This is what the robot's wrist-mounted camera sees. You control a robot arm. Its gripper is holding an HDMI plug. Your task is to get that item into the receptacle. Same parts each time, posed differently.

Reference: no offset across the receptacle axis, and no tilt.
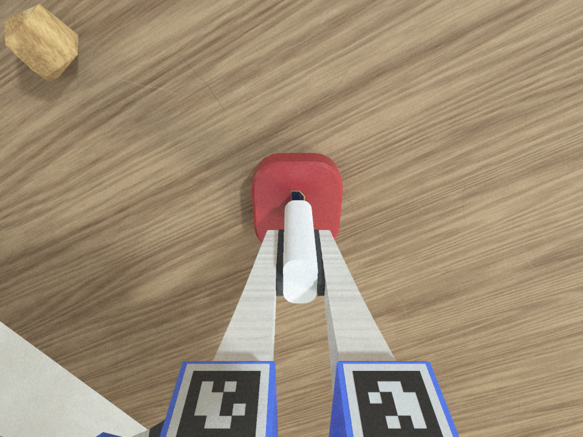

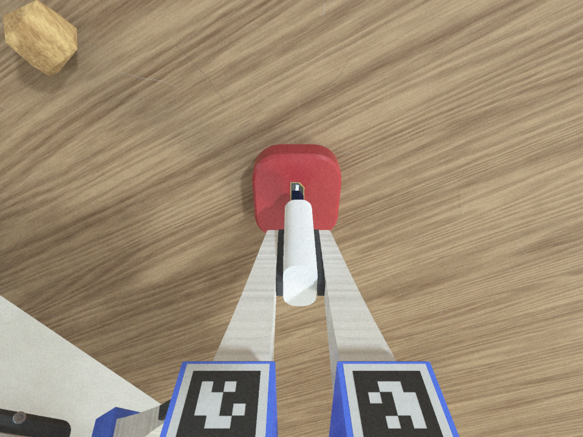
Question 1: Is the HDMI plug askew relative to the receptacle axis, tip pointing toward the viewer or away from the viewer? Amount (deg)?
away, 1 deg

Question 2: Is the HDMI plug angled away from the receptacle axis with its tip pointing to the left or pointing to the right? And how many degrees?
0 deg

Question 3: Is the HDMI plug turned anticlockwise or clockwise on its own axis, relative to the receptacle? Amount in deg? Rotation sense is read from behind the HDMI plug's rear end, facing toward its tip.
0 deg
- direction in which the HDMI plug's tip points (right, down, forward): [0.00, -0.58, 0.81]

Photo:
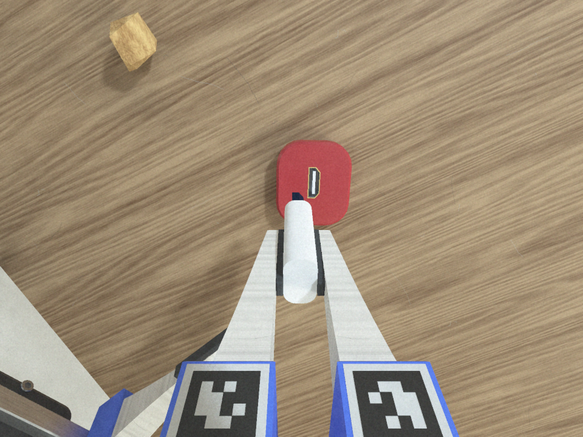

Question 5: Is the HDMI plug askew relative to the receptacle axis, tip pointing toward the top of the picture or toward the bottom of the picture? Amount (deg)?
up, 13 deg

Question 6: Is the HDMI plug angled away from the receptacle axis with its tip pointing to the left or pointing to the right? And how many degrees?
0 deg

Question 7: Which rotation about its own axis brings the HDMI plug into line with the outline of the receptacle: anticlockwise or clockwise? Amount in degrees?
clockwise, 1 deg
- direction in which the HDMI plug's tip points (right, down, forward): [0.00, -0.53, 0.85]

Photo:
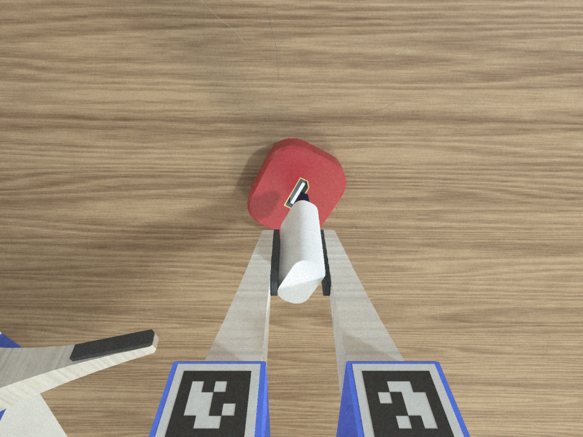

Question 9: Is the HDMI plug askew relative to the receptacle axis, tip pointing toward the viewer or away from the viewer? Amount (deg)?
0 deg

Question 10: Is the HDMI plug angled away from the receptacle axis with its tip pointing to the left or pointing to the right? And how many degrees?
0 deg

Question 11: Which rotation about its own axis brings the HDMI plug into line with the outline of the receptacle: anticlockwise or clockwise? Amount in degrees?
0 deg
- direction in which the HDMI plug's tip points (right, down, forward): [0.00, -0.54, 0.84]

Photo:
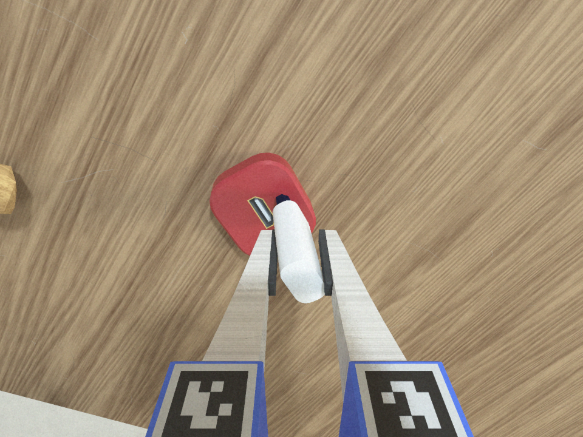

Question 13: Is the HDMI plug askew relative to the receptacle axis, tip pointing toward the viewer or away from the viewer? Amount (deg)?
toward, 2 deg

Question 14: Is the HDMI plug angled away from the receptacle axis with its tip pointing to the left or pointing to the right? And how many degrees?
left, 1 deg

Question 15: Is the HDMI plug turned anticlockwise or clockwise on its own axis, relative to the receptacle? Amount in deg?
0 deg
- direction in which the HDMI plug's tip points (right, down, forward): [-0.10, -0.54, 0.84]
